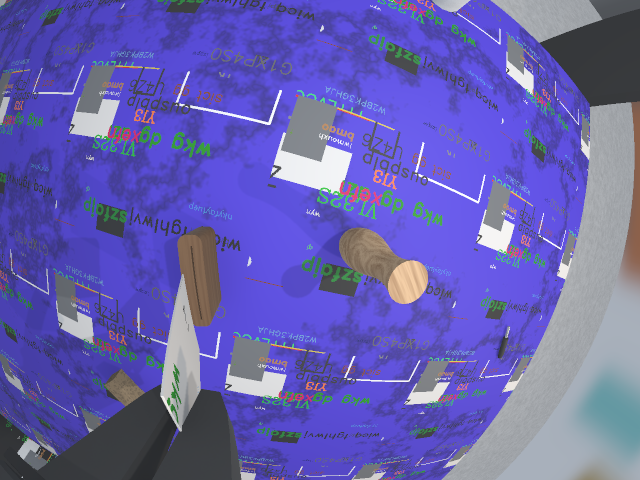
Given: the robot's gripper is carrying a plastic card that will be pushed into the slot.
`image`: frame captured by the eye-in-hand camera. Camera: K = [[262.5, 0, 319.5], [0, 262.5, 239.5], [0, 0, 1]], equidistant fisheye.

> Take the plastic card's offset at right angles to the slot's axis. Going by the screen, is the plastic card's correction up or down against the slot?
The correction is up on the screen.
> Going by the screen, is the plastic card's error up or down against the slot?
The error is down on the screen.
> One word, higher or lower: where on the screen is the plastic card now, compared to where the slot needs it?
lower
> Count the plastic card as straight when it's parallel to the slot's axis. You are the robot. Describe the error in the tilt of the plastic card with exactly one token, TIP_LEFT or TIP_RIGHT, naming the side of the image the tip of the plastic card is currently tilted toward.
TIP_LEFT
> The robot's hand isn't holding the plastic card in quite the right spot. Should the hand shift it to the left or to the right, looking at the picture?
It should shift it to the left.
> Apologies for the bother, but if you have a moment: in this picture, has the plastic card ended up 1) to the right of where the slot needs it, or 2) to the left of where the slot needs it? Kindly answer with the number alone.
1
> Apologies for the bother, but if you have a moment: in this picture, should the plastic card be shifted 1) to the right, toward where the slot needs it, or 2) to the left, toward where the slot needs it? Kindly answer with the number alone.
2
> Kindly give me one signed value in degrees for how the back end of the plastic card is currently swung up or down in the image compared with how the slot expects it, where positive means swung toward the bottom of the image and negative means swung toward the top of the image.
+6°
